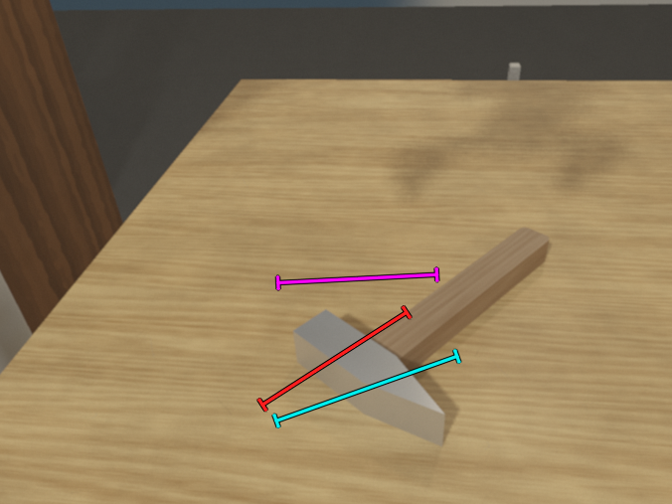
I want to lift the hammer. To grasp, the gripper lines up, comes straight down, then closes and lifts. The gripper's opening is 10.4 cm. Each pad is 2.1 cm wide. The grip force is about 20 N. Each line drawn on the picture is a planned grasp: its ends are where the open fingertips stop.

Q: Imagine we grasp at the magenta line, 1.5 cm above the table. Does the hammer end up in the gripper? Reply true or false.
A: false
